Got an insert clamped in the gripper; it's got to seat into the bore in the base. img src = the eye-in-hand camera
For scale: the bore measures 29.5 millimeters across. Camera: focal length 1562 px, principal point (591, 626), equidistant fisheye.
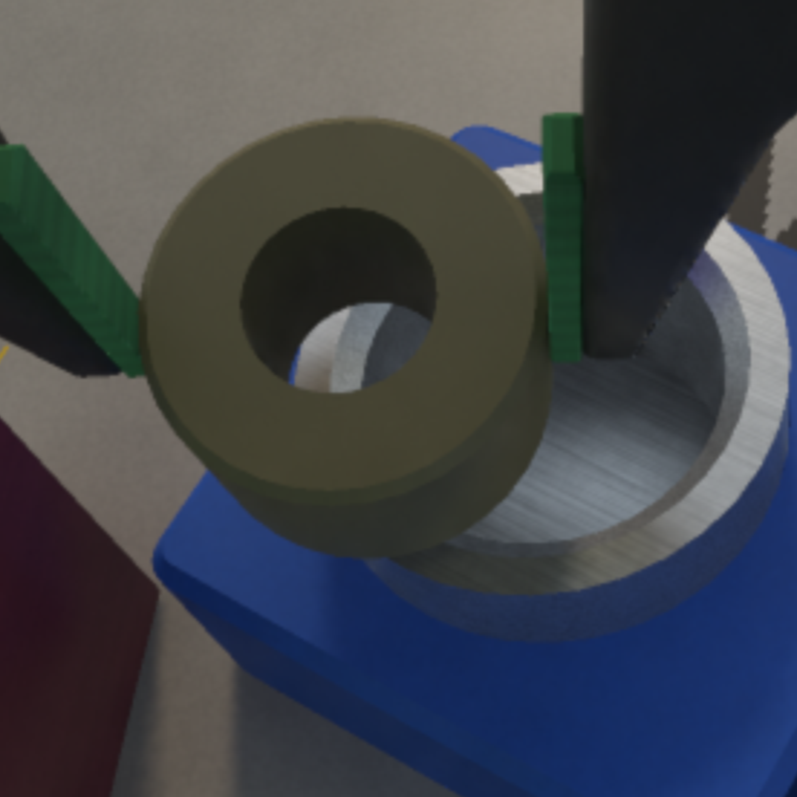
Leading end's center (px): (372, 382)
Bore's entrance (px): (537, 362)
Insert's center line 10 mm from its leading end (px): (355, 339)
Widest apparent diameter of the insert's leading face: 358 px
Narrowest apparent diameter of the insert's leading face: 335 px
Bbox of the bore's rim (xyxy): [355, 210, 723, 531]
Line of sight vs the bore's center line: 31 deg
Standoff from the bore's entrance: 5 mm
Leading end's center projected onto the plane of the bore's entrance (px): (386, 411)

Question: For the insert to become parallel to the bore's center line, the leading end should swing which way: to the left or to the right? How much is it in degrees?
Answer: 2 deg right

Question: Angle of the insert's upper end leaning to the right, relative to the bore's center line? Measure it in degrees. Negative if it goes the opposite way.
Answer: 2

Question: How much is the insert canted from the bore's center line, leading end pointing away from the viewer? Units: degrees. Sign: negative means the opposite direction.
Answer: 14
